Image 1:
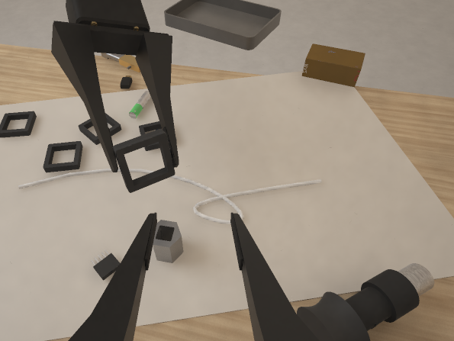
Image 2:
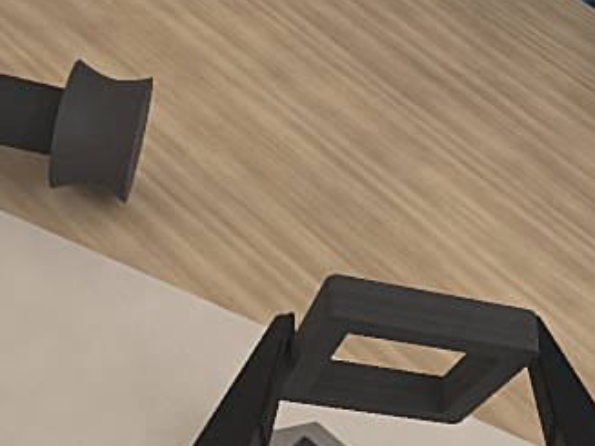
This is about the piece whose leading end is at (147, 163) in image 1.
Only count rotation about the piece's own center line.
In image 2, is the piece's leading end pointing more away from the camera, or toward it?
away
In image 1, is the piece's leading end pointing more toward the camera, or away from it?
toward
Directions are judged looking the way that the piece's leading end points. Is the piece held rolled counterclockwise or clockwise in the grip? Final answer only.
clockwise
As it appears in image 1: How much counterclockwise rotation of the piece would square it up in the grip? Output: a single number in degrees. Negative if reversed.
-20
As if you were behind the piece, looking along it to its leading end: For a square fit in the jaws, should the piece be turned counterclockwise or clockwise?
counterclockwise
